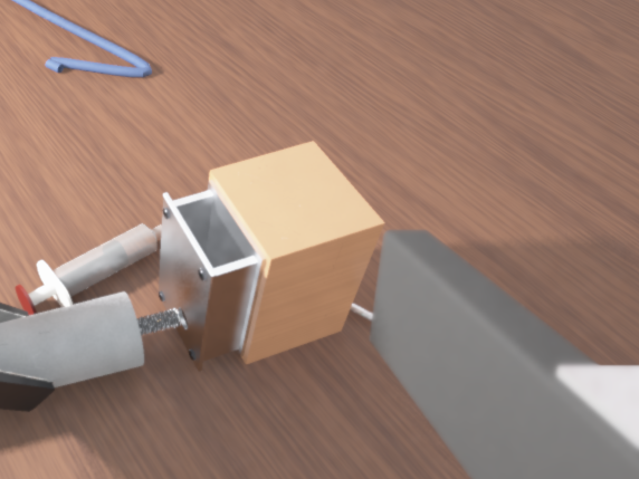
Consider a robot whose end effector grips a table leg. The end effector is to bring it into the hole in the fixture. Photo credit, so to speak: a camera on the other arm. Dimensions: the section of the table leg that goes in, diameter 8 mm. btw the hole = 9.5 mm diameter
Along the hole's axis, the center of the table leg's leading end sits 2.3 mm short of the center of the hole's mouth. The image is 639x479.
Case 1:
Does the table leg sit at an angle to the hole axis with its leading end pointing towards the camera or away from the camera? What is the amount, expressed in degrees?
3° towards
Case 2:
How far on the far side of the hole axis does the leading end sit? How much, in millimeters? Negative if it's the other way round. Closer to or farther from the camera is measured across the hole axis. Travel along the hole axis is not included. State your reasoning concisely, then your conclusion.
Leading end at (177, 317), hole at (182, 318)
Gap along the axis ≈ 2.3 mm
Pushed straight in, it lands at (182, 315)
Its miss has a component of 0.5 px towards the camera
Scale that way ≈ 0.66 px/mm
Offset = 0.5 / 0.66 = 0.8 mm
Final answer: -0.8
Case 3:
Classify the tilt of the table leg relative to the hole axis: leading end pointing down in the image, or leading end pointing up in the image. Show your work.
Leading end at (177, 317)
50 mm back along its center line: (60, 346)
If it were straight, that would be at (63, 354)
The difference has a component of 8.7 px up in the image
At about 2.51 px/mm, that's 8.7 / 2.51 = 3.5 mm
Its tail end leans asin(3.5 / 50) = 4° that way, so its leading end points down in the image
Final answer: down
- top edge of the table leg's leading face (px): (175, 308)
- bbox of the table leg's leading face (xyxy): [174, 308, 180, 326]
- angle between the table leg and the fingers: 47°
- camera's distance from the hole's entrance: 29.8 cm
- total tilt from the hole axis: 5°
